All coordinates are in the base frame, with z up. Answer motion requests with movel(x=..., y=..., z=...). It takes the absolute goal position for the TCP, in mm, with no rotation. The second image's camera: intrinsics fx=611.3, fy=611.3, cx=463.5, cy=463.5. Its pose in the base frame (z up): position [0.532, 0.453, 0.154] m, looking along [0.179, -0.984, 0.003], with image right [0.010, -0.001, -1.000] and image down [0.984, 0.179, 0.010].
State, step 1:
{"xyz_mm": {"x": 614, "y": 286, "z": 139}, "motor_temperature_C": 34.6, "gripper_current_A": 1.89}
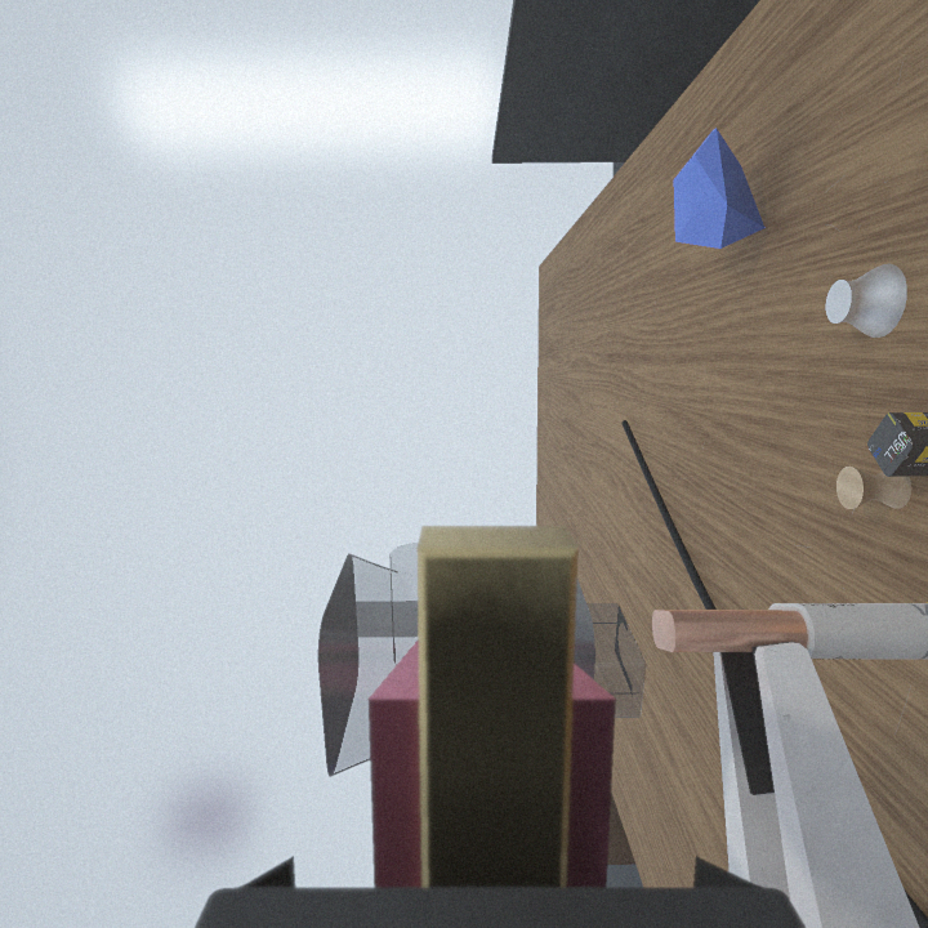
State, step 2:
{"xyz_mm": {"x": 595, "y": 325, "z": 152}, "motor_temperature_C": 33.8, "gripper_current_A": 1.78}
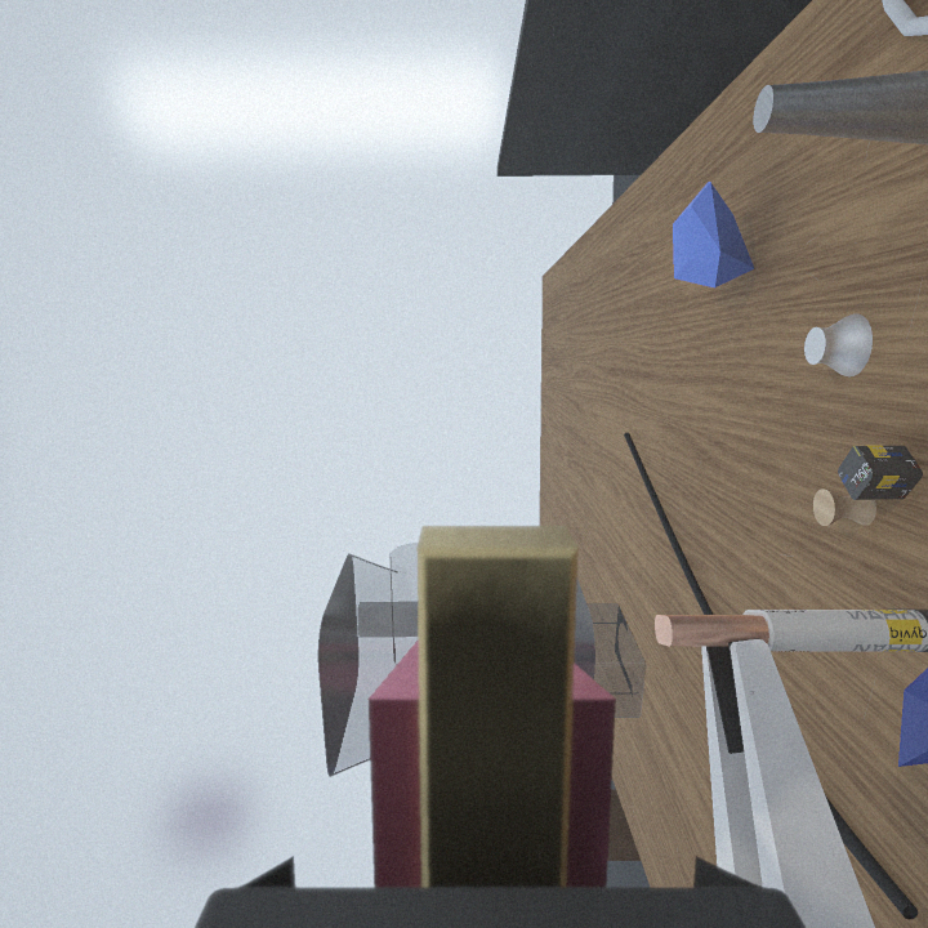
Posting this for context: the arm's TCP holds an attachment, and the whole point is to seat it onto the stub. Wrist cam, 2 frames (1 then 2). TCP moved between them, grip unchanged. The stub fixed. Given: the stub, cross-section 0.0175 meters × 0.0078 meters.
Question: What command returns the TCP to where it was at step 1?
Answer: movel(x=614, y=286, z=139)

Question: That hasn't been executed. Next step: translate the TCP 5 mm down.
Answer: movel(x=595, y=325, z=147)
